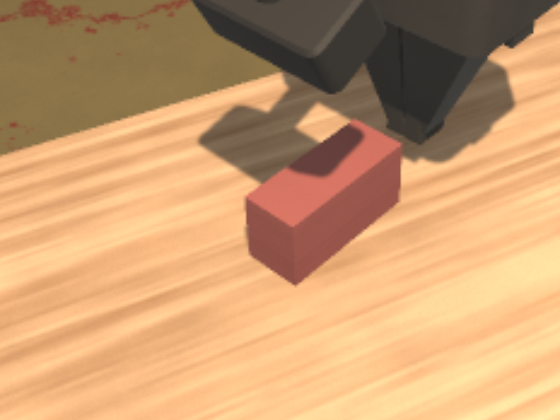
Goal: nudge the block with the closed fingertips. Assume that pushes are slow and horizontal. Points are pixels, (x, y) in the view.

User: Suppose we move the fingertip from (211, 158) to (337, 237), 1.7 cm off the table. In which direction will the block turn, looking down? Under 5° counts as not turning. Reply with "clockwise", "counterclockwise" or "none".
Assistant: counterclockwise
